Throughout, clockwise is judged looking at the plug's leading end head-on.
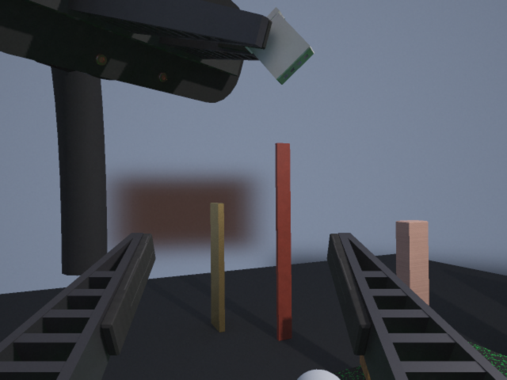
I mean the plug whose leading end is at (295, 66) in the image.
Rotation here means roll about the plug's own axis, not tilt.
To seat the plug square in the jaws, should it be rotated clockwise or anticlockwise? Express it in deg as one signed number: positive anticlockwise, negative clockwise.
14
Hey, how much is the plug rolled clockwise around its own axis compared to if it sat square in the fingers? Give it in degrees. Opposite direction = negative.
14
